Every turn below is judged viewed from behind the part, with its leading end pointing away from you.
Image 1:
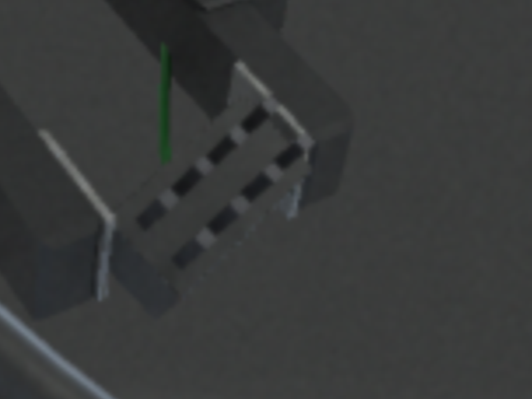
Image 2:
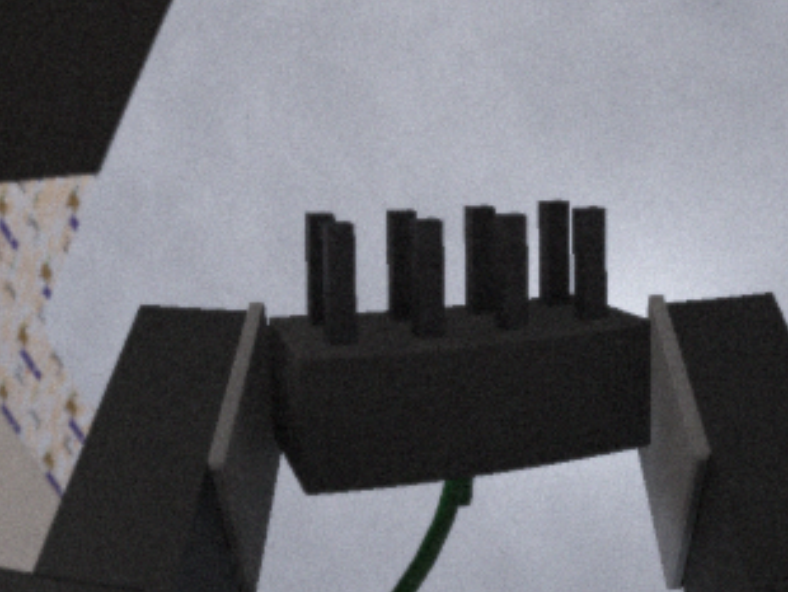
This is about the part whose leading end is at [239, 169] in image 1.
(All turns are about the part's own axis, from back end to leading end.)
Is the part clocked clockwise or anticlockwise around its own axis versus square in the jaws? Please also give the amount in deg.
Clockwise, 19°
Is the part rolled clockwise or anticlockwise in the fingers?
Clockwise
